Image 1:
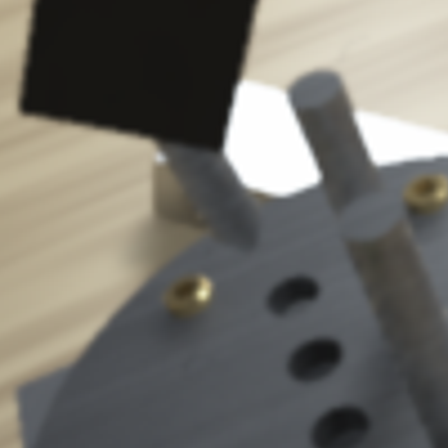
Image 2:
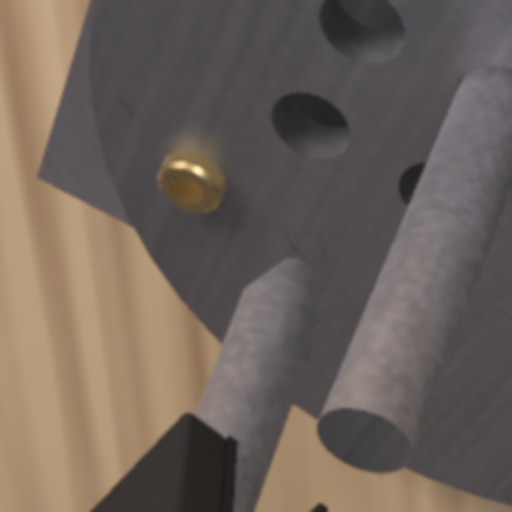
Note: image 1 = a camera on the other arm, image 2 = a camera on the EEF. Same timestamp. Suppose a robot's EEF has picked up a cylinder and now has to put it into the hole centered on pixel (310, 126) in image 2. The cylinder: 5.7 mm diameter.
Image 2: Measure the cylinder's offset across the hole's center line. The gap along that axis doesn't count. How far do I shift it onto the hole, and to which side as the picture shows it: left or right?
3.4 mm to the left
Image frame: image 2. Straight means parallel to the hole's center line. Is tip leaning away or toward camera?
toward
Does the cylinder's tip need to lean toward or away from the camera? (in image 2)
It needs to lean away from the camera.
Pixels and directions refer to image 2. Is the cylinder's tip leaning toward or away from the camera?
It's leaning toward the camera.
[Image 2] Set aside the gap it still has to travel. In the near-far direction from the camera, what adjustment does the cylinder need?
Move it nearer the camera.
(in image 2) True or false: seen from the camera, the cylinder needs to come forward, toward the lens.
True
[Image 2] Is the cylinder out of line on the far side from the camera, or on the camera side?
On the far side from the camera, 1.7 mm.
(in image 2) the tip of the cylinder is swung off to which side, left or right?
left
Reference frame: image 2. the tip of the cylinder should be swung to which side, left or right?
right
